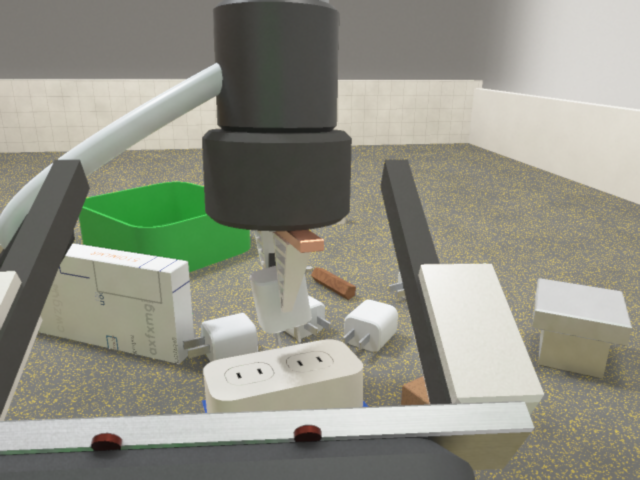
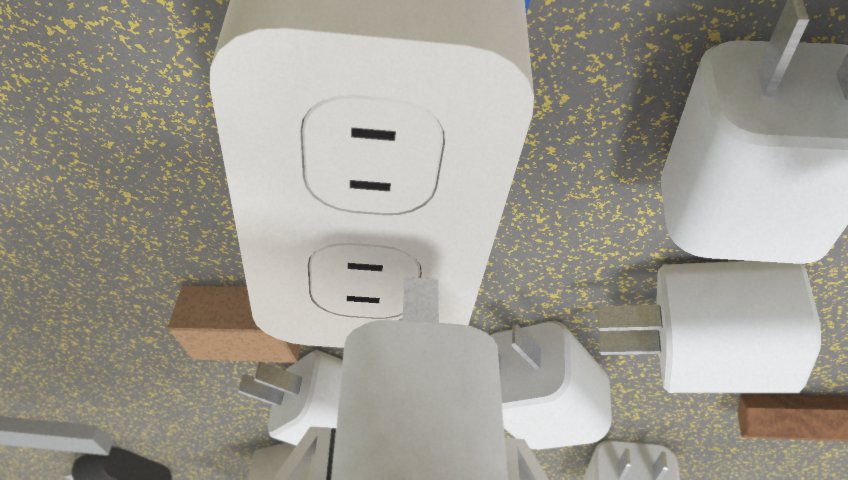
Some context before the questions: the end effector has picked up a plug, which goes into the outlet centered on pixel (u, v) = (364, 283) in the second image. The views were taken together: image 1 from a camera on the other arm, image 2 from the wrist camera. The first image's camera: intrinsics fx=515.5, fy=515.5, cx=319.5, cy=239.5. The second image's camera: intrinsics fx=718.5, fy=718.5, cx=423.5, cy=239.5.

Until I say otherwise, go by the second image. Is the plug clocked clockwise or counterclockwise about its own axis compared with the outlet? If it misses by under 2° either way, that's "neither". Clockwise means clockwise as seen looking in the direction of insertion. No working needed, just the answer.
neither

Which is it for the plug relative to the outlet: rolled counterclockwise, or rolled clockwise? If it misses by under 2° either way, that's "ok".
ok

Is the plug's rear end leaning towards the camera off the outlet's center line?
Yes

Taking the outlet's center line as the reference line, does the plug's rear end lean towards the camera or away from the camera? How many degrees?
Towards, 7°

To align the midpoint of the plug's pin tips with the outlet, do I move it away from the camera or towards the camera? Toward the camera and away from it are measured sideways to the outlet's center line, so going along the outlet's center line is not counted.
Away

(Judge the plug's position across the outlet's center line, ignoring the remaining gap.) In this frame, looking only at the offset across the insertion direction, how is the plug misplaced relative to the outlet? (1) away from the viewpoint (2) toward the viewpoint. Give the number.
2
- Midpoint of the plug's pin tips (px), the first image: (289, 343)
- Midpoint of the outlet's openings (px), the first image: (309, 361)
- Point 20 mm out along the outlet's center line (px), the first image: (308, 331)
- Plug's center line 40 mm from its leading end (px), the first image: (278, 285)
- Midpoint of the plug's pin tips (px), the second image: (417, 300)
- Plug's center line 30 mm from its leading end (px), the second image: (415, 445)
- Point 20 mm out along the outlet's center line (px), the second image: (356, 371)
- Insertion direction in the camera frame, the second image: [0.02, -0.81, 0.59]
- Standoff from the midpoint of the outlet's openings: 9.1 mm
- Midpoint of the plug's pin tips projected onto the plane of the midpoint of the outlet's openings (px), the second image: (418, 261)
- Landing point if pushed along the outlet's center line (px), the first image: (289, 356)

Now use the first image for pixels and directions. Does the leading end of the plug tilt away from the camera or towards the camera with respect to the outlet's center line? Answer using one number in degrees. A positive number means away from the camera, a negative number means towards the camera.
+2

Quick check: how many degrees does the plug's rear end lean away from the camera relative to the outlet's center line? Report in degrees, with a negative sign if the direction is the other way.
-2
